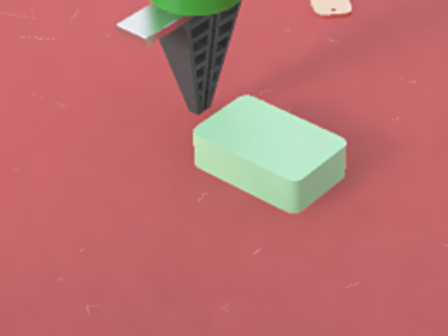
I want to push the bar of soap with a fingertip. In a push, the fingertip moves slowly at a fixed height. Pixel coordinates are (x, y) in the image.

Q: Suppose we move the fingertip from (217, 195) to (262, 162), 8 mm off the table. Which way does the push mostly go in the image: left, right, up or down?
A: right

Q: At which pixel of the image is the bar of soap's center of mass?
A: (269, 152)

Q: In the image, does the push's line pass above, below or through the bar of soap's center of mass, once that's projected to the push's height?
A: Through it

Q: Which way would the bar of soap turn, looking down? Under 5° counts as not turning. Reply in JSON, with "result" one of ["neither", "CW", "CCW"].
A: {"result": "neither"}
